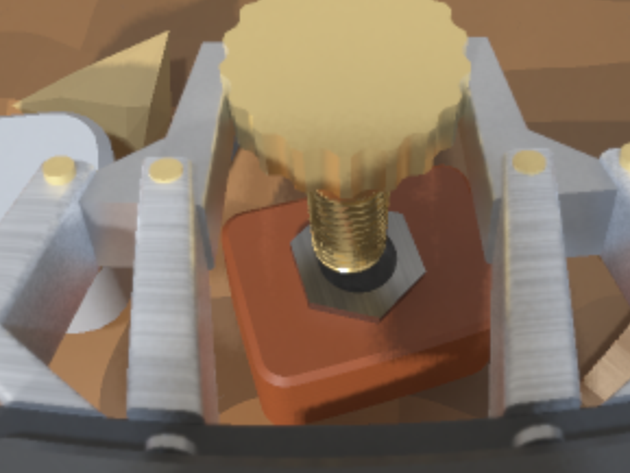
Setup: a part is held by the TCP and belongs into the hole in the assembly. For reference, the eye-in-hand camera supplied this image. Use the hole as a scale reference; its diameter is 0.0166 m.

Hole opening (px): [357, 257]
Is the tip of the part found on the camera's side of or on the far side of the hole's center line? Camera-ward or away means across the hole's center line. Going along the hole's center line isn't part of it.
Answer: Far side
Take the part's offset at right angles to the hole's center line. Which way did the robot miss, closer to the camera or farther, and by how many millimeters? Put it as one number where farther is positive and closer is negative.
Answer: +3 mm
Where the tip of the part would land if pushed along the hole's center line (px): [349, 242]
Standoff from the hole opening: 1 mm
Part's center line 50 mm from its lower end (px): [346, 94]
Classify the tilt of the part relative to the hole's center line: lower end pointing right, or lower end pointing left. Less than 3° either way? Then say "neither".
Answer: Right
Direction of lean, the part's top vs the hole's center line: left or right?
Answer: Left
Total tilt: 4°
